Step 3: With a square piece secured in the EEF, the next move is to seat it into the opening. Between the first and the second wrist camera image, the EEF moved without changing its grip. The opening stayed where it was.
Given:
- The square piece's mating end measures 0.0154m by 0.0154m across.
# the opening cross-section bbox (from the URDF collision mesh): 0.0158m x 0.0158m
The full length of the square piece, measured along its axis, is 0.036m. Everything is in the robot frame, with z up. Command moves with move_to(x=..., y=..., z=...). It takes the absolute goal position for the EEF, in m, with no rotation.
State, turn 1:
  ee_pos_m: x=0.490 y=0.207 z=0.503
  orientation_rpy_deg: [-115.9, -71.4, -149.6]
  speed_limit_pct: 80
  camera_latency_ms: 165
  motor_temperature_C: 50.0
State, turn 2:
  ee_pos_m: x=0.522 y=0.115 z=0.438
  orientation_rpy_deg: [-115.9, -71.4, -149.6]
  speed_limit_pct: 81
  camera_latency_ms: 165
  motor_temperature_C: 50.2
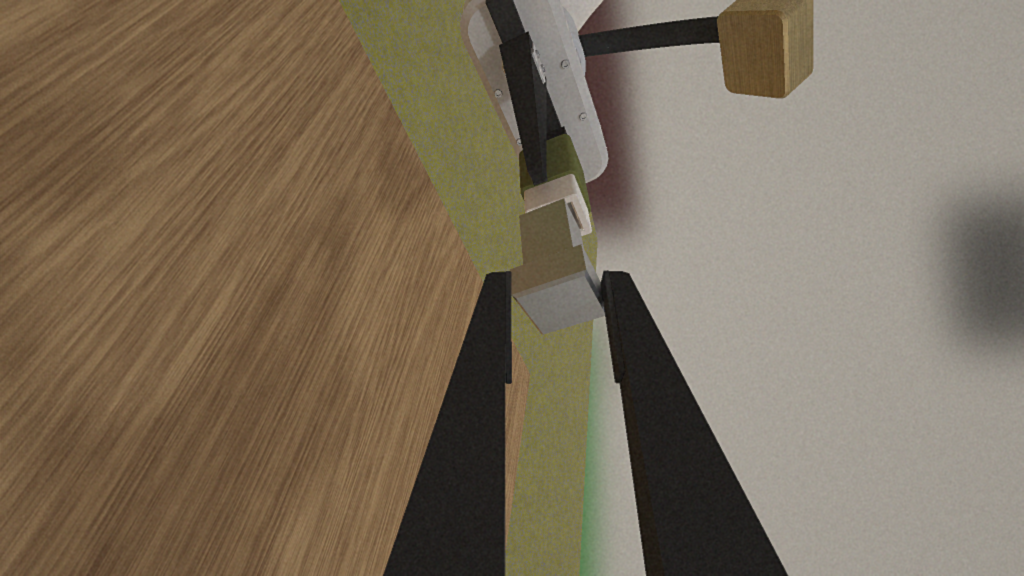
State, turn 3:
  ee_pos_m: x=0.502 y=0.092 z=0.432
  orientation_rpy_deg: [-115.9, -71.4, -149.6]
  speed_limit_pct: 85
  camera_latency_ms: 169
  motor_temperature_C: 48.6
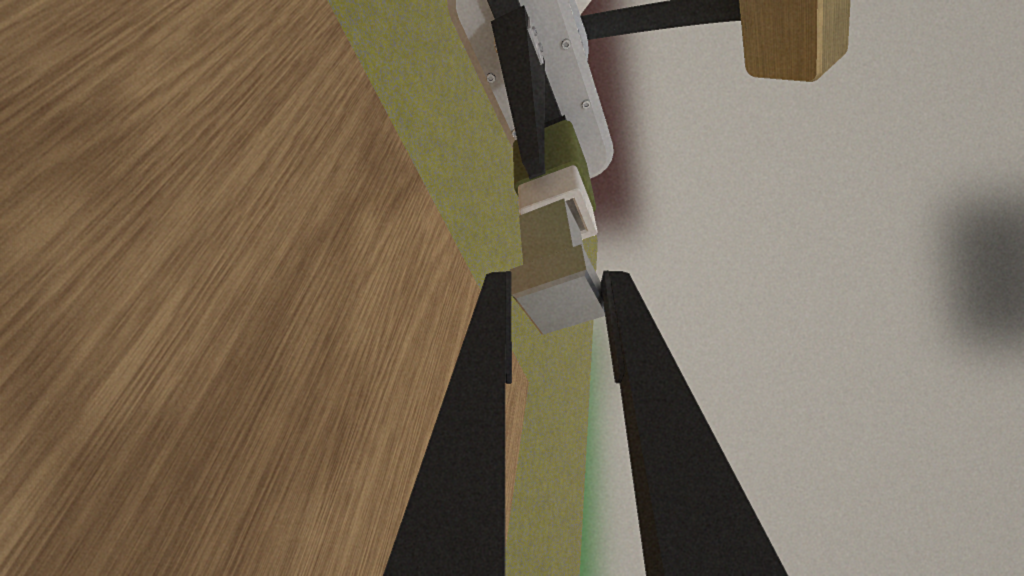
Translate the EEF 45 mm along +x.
move_to(x=0.547, y=0.092, z=0.432)
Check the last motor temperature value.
48.6 C
